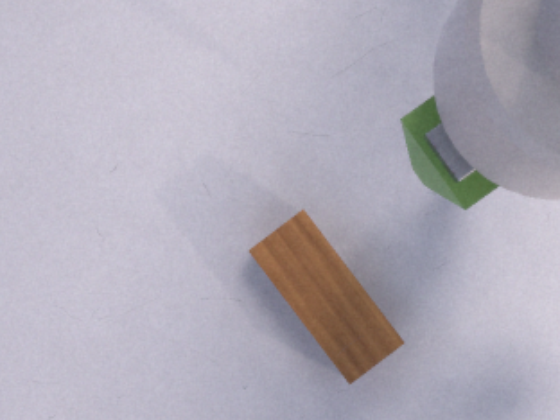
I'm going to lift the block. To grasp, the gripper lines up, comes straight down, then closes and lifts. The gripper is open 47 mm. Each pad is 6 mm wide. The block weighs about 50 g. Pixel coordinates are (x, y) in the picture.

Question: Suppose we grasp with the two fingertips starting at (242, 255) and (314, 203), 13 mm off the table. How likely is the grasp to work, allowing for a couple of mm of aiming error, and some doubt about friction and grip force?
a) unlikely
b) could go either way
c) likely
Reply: b
